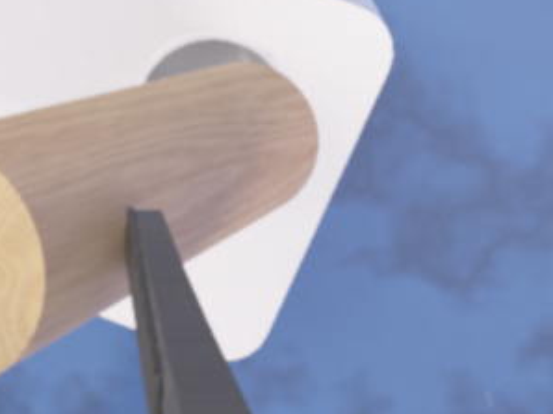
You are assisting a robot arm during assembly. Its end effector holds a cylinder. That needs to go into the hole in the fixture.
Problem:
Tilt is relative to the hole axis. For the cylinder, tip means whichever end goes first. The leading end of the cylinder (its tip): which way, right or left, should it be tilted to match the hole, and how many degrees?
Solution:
Left, 19°

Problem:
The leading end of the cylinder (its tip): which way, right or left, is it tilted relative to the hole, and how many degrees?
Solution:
Right, 19°

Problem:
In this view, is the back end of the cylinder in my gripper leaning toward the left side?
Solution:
Yes

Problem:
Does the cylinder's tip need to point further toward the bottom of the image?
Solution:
No

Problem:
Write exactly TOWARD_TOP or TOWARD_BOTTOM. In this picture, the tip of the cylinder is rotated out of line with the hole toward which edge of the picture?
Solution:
TOWARD_BOTTOM

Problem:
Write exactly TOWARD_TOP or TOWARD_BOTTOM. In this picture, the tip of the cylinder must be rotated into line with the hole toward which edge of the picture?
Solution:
TOWARD_TOP

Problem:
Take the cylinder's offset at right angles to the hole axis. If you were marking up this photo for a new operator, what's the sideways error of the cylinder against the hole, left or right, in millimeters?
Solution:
Right, 6.4 mm
